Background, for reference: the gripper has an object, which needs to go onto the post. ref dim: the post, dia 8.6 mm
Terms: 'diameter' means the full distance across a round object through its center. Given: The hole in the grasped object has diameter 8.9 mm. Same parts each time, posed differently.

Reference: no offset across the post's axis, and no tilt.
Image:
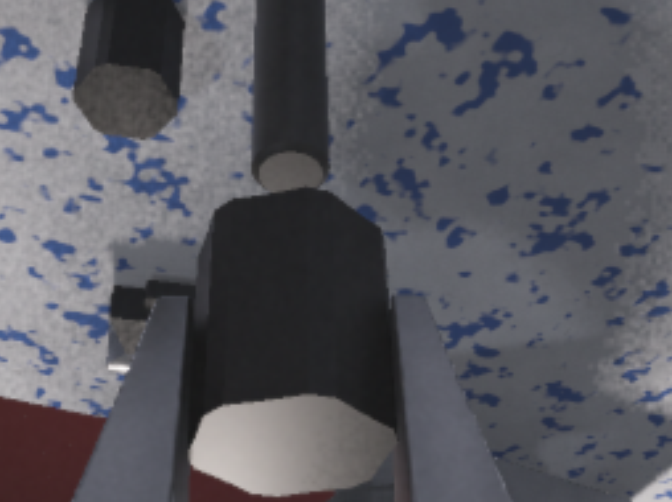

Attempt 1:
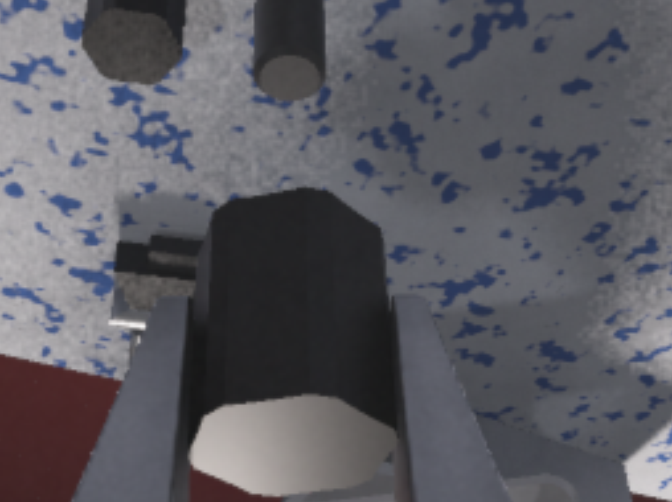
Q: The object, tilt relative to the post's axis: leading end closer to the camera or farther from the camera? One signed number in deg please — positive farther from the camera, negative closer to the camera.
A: 0

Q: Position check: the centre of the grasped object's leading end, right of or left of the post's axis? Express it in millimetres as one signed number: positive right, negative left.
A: 0.0

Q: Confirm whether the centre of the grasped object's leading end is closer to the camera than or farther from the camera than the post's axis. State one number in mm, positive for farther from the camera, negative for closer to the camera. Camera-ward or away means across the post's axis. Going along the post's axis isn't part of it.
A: -0.1
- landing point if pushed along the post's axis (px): (289, 78)
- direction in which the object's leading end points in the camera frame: [-0.02, -0.83, 0.55]

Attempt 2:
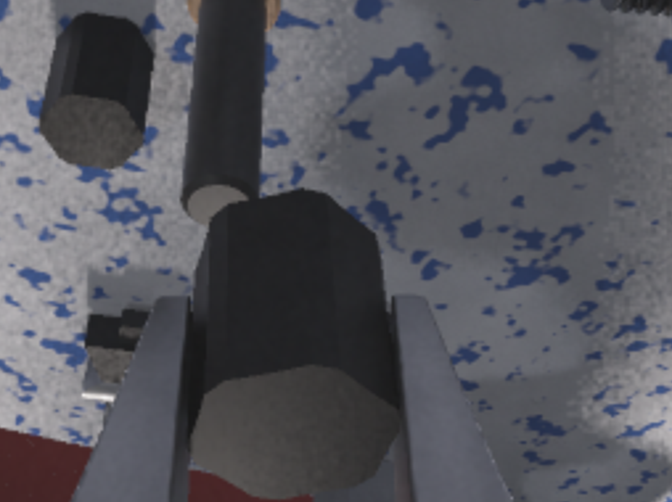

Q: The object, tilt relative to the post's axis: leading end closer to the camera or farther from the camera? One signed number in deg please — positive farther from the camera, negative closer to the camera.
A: 8

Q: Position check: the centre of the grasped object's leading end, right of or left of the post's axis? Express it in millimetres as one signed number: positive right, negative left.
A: 7.4

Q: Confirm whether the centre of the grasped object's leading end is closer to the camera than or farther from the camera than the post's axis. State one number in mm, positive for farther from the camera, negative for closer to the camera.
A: -1.0
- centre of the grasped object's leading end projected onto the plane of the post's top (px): (288, 204)
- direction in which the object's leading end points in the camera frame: [-0.04, -0.73, 0.68]

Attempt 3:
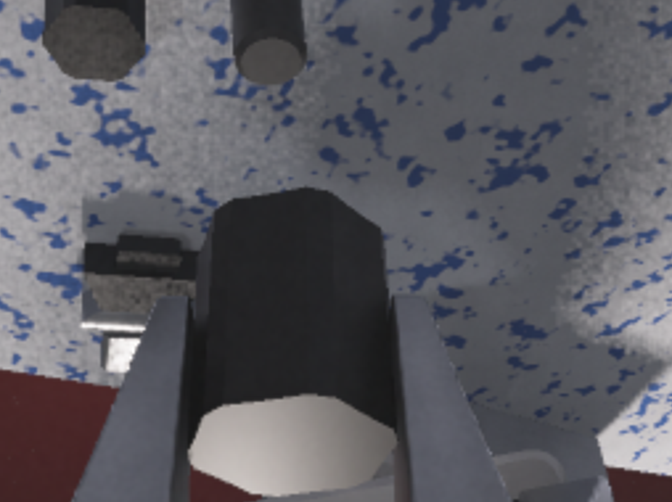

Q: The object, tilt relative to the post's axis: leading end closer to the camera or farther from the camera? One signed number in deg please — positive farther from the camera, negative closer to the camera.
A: 0

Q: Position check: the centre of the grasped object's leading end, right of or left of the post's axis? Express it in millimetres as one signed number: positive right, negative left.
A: 0.3

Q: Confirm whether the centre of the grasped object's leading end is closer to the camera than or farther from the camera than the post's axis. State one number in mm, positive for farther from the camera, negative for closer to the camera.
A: 1.3
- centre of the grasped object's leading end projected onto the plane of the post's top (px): (274, 70)
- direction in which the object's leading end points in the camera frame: [-0.02, -0.83, 0.56]
